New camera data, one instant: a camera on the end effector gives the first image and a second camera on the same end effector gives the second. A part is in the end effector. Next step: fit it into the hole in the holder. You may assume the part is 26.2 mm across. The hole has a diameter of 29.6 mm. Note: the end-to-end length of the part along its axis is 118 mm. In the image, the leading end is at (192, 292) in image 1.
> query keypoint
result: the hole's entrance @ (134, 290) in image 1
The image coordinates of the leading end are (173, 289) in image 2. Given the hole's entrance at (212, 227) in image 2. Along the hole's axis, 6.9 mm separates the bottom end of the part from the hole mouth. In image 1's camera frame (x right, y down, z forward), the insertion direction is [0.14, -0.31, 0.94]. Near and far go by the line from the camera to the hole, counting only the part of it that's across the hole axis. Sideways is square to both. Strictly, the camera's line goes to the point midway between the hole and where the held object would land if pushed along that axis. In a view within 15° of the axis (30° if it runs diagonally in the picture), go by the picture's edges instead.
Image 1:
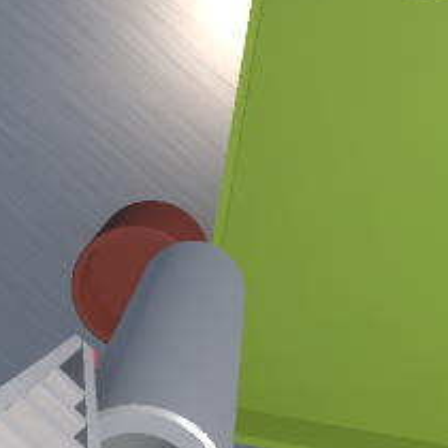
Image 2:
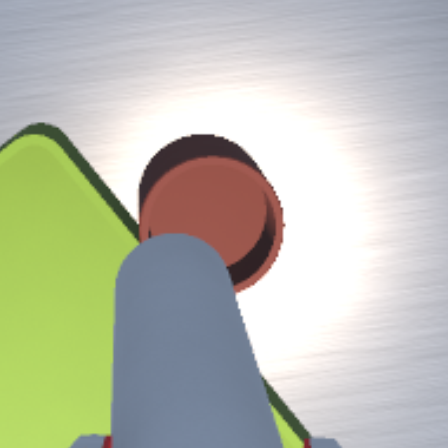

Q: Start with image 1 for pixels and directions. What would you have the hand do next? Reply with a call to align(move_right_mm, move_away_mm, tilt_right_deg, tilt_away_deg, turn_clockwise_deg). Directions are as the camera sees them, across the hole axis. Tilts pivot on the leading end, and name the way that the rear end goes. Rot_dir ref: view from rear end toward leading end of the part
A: align(-13.7, 7.7, -1, 1, 0)
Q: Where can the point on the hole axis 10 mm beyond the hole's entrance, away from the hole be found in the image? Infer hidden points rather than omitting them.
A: (129, 300)
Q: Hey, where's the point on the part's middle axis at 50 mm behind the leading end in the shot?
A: (176, 351)
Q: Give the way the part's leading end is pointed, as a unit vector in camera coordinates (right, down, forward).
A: [0.13, -0.29, 0.95]
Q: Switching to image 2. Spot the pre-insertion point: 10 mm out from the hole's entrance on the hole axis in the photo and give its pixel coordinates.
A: (215, 237)
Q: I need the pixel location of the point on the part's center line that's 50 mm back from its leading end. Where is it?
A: (184, 370)
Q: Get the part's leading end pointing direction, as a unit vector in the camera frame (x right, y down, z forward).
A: [-0.07, -0.13, 0.99]
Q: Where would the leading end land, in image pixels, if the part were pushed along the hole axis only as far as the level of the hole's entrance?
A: (171, 281)
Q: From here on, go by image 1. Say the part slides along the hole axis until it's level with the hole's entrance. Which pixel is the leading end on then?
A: (194, 285)
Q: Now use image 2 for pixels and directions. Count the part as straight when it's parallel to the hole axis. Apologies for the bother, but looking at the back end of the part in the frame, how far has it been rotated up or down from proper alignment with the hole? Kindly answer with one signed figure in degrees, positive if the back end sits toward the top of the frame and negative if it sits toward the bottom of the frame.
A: -1.5°
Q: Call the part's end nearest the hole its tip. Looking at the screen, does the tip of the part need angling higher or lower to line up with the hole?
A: Lower
